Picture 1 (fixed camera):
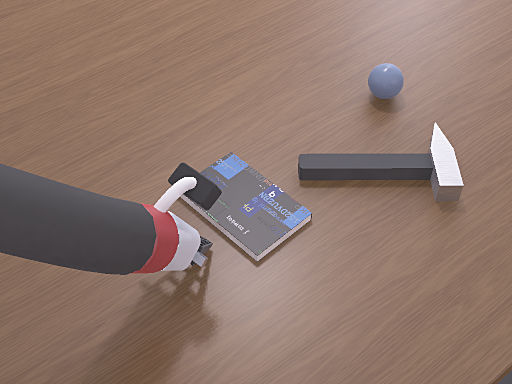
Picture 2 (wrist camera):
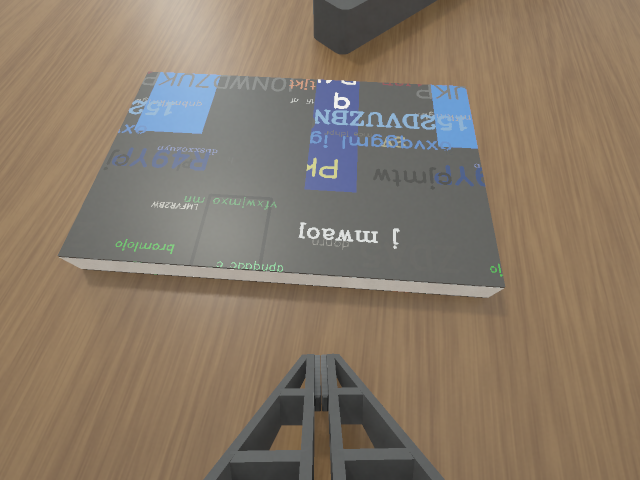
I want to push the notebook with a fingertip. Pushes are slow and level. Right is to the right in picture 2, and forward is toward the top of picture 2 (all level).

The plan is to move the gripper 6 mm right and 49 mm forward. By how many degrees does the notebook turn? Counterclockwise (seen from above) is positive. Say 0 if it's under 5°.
9
